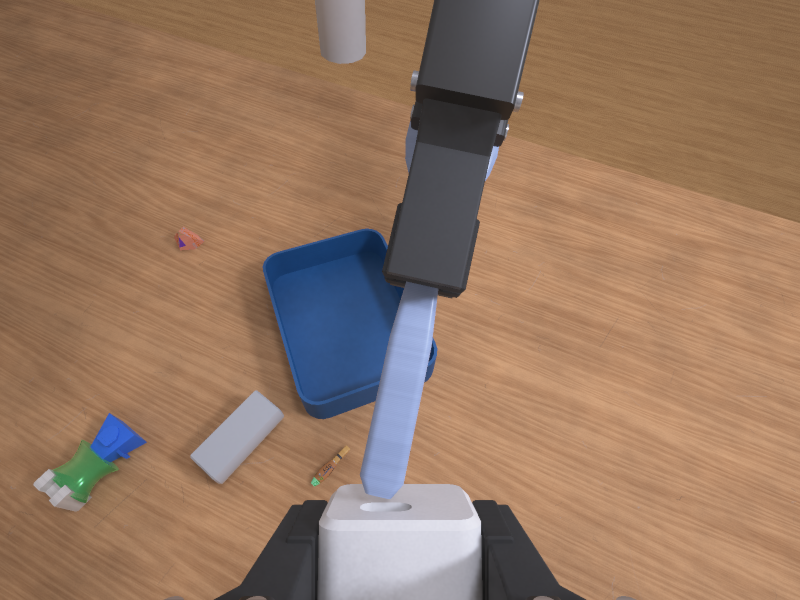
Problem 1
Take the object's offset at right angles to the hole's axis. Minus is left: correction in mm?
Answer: 2 mm
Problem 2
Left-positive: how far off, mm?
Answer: 2 mm
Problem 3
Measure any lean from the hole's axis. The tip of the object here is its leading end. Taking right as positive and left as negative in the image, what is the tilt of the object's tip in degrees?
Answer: -12°
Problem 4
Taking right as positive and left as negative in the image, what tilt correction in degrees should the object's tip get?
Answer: 12°
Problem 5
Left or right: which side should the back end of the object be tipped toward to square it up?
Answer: Left
